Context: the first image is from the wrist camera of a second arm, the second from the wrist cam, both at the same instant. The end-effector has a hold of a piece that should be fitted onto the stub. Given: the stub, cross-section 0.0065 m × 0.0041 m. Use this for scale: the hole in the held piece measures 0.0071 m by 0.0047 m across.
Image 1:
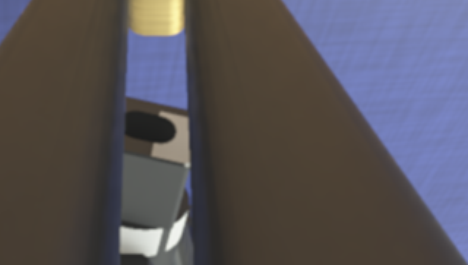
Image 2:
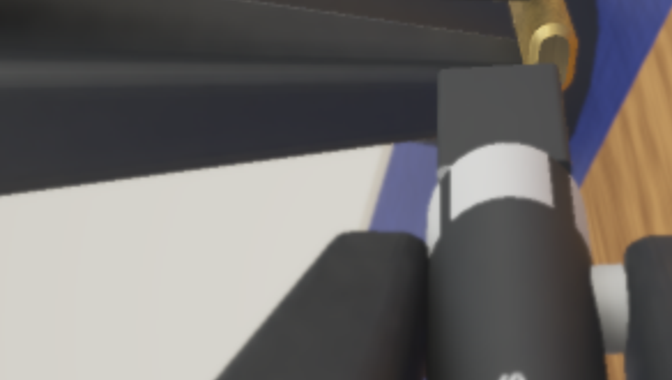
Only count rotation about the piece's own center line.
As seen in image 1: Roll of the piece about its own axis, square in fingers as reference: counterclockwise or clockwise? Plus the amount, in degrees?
2° clockwise
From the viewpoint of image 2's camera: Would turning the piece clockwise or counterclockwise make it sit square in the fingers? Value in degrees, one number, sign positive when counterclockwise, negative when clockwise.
-2
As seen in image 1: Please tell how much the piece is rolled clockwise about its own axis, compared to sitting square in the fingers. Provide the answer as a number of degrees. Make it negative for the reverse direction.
2
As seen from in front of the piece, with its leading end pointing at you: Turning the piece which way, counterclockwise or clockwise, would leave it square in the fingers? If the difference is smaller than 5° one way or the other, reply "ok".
ok
